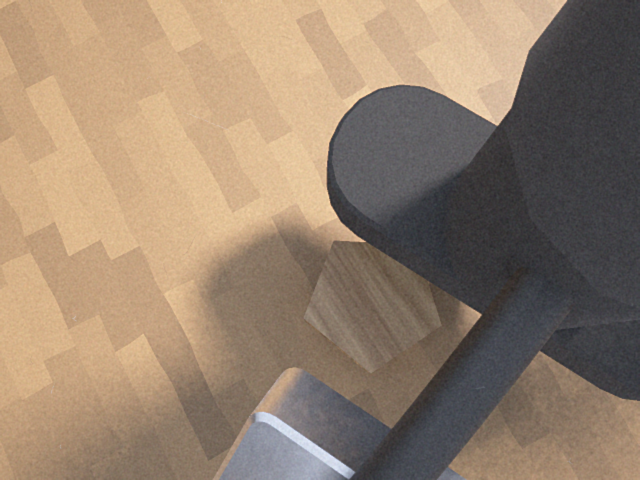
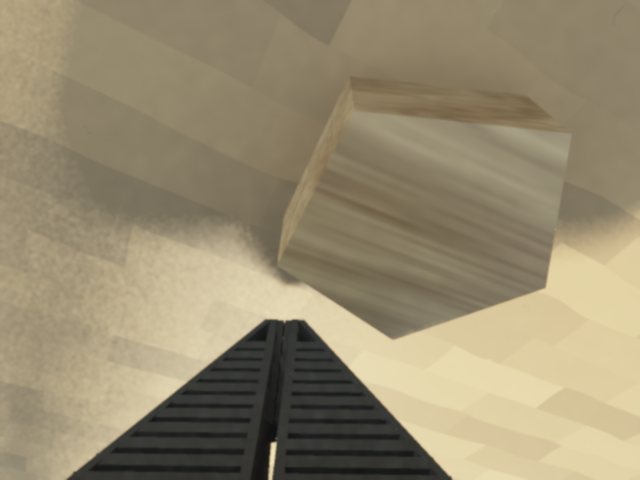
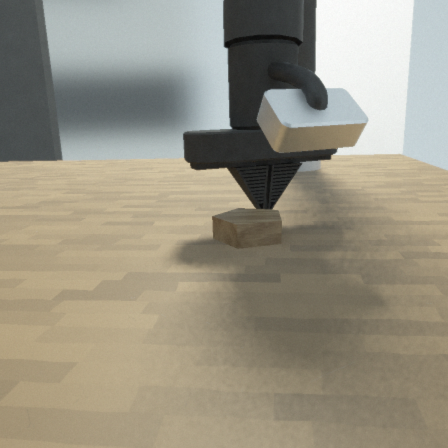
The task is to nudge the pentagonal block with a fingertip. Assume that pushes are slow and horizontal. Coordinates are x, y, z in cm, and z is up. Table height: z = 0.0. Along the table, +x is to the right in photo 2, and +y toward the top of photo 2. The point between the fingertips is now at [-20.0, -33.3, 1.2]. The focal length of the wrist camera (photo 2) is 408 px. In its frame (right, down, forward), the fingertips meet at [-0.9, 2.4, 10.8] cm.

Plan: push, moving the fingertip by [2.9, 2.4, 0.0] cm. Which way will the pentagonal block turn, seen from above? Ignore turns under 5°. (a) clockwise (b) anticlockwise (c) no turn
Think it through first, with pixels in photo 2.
The push goes from [285, 330] to [406, 261].
In photo 2, it goes mostly right.
The center of mass is at [416, 215]. Projected to the push's height, it's at [419, 223].
The push's line passes below the center of mass.
Pushing right, below the center of mass, turns it counterclockwise.
Answer: b
